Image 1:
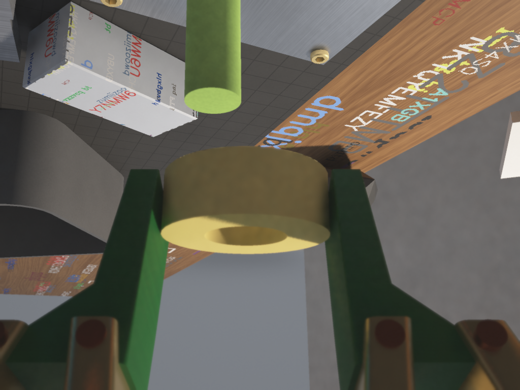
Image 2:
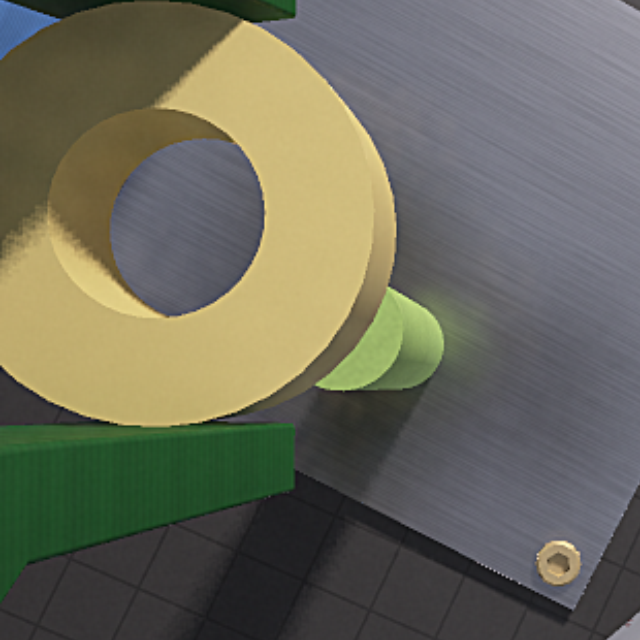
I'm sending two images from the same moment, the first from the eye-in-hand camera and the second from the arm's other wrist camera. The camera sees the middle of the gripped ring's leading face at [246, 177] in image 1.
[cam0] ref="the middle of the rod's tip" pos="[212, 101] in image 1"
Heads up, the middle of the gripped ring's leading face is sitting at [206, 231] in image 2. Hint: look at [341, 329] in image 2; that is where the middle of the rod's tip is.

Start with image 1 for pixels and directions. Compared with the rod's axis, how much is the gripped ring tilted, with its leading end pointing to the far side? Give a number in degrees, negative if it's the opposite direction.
0.5
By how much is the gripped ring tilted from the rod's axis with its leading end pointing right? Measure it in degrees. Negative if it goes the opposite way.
1.0
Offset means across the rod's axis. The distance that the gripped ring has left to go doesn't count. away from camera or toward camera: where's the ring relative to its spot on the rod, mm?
toward camera, 8.7 mm
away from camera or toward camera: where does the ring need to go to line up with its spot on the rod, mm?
away from camera, 8.7 mm
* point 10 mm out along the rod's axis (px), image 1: [212, 140]
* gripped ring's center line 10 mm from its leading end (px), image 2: [169, 217]
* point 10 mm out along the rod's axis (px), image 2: [323, 325]
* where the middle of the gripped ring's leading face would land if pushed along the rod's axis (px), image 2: [265, 257]
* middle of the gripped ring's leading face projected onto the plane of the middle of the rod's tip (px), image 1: [245, 83]
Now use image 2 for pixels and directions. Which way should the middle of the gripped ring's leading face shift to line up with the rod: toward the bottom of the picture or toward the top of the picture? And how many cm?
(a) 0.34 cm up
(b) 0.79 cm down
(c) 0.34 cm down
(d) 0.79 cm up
b
